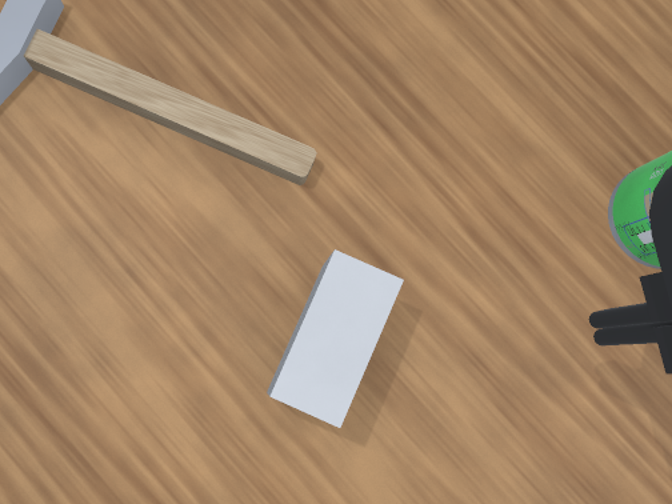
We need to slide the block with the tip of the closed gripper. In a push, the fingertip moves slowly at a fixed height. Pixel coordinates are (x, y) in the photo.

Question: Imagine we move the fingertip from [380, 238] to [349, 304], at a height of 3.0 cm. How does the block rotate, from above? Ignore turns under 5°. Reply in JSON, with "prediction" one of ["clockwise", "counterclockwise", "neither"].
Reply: {"prediction": "neither"}
